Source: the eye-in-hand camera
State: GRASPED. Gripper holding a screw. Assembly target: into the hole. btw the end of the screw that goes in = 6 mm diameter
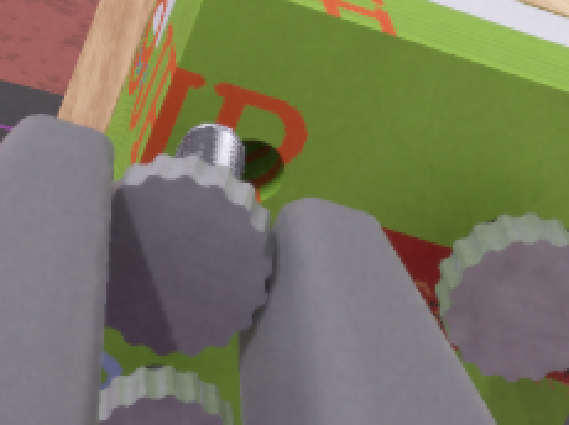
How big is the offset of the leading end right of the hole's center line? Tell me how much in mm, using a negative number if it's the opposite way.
-3

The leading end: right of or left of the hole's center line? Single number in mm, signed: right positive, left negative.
-3

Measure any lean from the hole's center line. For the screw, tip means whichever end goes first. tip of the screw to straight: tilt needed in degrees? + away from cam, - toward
-9.0°

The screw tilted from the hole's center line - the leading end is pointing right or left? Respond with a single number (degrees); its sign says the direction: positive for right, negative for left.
+8.6

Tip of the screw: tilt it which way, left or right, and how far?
8.6° to the left

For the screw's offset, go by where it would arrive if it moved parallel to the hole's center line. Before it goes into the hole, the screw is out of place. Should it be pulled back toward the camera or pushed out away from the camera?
Pushed out

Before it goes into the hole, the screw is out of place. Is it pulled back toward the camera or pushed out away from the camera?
Pulled back

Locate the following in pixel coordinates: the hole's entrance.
[249, 171]

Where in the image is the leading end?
[212, 154]

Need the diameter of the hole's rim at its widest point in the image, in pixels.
71 px

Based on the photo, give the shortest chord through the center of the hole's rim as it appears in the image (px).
63 px

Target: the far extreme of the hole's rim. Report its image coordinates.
[254, 202]

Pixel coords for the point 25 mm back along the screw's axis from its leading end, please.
[174, 263]

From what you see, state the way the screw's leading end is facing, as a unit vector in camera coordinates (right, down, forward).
[0.13, -0.26, 0.96]

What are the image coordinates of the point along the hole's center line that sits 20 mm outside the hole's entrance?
[269, 285]

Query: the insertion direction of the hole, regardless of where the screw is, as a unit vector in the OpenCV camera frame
[-0.04, -0.38, 0.92]

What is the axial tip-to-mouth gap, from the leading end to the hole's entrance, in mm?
5 mm

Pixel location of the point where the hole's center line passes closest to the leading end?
[253, 196]
